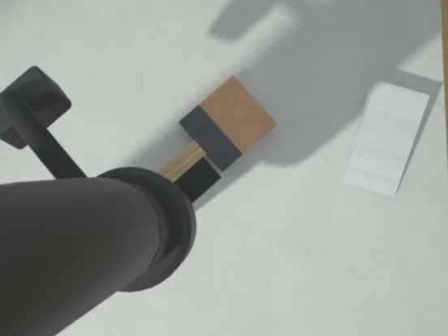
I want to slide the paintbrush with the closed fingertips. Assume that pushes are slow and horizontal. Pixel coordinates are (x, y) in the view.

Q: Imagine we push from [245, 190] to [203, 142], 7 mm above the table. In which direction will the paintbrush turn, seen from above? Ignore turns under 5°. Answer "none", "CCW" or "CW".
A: none
